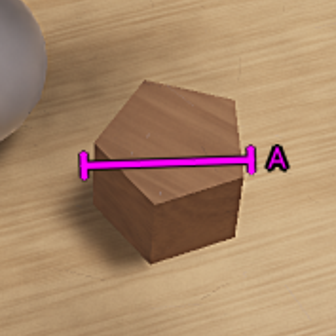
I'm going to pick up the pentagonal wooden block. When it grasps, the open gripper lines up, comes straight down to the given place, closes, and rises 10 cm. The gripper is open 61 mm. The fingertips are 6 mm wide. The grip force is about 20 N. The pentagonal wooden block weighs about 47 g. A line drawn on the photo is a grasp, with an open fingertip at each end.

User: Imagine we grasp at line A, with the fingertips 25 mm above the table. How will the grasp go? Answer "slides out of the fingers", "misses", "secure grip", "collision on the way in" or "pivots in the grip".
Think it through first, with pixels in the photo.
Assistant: Open fingertips: [83, 165] and [251, 159]
Way in: clear.
The fingers overlap it by 15 mm from their tips.
Width at the pads: 51 mm
Once gripped, the pads press on it head-on.
Weight: about 47 g
Center of mass: [171, 171], 3 mm horizontally from the middle of where it's gripped
The pads can hold that.
Answer: secure grip
